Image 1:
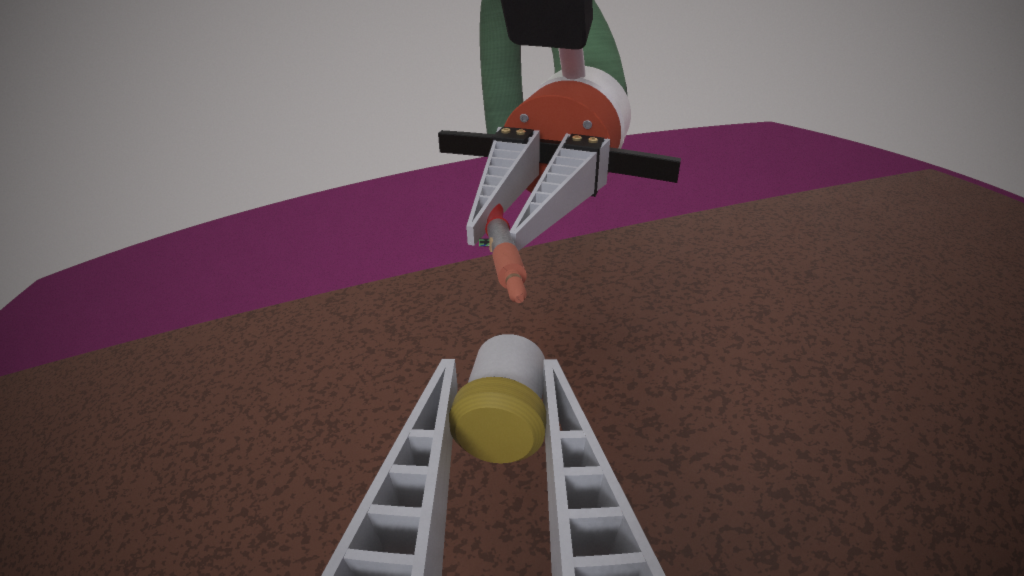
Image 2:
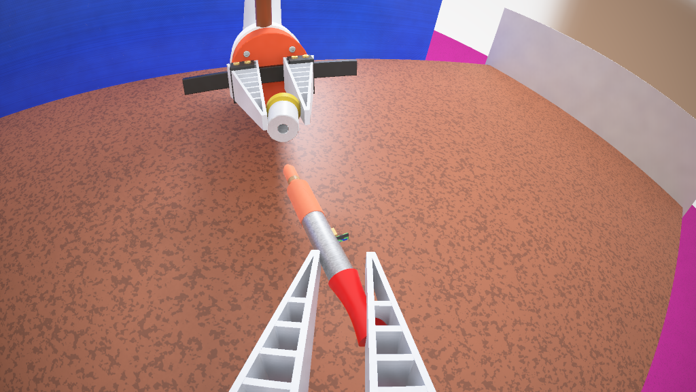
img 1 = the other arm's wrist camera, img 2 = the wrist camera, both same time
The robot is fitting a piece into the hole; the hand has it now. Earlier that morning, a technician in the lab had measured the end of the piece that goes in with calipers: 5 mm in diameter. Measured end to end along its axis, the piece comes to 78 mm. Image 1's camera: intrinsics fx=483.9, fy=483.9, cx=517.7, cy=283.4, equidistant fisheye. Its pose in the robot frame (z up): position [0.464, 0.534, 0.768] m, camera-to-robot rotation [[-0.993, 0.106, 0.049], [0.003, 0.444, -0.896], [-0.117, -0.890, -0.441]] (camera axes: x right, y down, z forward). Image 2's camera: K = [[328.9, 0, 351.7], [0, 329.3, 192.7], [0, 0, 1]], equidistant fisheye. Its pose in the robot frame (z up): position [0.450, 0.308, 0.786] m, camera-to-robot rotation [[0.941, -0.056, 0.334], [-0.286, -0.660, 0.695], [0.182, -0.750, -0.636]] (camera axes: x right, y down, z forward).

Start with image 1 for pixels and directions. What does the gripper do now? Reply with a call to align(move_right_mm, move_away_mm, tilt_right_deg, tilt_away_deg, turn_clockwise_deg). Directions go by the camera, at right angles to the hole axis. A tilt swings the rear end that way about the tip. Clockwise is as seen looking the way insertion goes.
align(1.7, -0.4, 15, -3, 0)
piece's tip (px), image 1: (519, 299)
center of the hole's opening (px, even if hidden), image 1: (511, 362)
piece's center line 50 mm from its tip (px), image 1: (499, 235)
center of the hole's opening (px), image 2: (282, 129)
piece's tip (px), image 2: (287, 166)
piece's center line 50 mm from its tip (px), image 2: (333, 260)
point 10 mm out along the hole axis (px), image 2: (282, 140)
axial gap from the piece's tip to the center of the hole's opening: 30 mm
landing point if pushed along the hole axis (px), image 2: (286, 129)
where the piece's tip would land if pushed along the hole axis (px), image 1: (503, 362)

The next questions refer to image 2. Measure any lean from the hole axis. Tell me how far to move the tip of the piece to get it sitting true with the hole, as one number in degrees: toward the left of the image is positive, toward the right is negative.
-15°

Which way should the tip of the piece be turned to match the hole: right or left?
Right
